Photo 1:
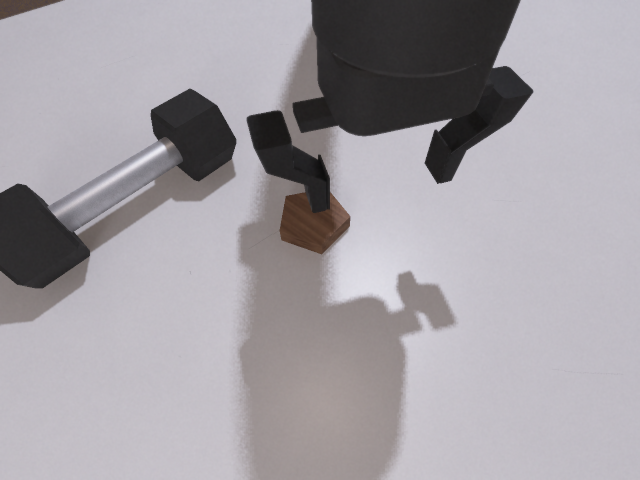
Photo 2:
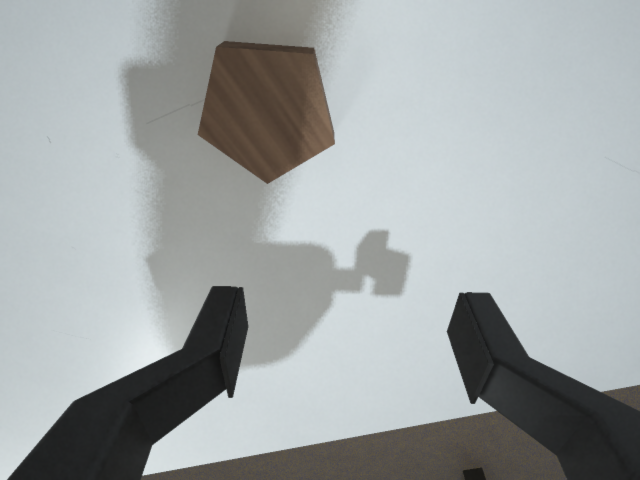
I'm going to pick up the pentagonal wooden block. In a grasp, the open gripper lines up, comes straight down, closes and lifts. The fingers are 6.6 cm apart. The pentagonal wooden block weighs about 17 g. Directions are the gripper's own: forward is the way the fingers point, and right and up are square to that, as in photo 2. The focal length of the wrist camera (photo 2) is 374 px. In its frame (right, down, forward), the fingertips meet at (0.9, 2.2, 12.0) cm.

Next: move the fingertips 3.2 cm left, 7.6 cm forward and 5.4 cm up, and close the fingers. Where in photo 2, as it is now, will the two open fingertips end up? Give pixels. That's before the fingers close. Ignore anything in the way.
(186, 71) and (351, 75)

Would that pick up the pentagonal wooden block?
Yes
